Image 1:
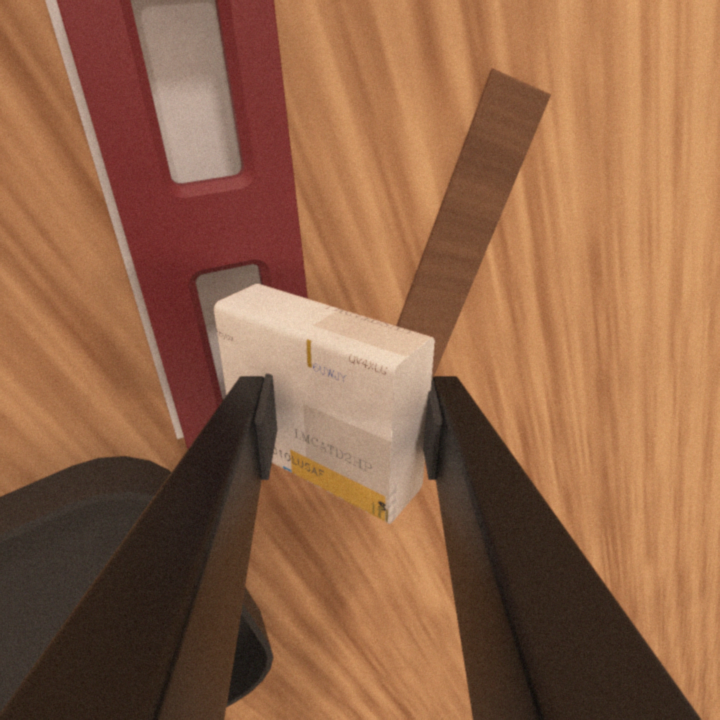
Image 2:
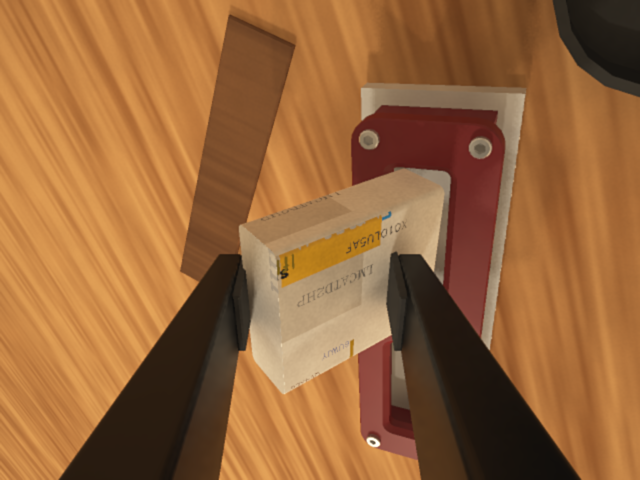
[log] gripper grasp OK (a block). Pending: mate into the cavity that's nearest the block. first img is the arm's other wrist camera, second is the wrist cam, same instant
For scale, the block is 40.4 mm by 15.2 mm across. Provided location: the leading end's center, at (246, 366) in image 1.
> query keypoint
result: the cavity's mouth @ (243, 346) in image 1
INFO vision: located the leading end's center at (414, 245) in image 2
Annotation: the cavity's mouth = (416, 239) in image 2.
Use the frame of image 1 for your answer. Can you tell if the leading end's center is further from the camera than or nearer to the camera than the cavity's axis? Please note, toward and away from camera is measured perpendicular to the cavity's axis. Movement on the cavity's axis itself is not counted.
Further

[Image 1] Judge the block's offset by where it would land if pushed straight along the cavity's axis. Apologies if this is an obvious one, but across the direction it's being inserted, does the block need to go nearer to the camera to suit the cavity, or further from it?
nearer

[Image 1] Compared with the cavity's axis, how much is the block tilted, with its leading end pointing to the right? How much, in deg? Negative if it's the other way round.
-31.4

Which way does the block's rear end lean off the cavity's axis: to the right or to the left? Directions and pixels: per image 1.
Right

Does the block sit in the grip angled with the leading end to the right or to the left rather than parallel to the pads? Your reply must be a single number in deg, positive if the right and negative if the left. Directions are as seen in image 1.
-54.1

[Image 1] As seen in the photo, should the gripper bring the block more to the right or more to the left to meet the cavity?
It should bring it more to the right.

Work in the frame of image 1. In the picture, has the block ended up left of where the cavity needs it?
Yes

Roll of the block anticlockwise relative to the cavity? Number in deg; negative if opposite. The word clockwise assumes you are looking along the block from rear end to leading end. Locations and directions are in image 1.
-3.8

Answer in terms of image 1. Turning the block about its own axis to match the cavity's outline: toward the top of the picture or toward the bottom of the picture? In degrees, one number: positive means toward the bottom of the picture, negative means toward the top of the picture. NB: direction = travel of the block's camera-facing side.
3.8
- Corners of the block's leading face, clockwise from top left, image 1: (213, 303), (260, 281), (273, 417), (233, 445)
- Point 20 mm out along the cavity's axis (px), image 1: (262, 386)
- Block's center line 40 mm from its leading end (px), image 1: (381, 423)
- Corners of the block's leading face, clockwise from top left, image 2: (400, 166), (445, 187), (427, 317), (390, 290)
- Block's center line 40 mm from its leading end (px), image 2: (289, 301)
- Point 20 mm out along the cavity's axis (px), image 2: (398, 279)
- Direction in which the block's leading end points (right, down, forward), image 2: [0.81, -0.32, 0.49]
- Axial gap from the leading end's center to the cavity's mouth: 7 mm
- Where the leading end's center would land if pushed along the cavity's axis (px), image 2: (420, 233)
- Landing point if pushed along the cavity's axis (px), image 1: (241, 354)

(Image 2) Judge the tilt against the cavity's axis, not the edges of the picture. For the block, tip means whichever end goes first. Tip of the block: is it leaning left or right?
Right.

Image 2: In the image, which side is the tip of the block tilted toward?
Right
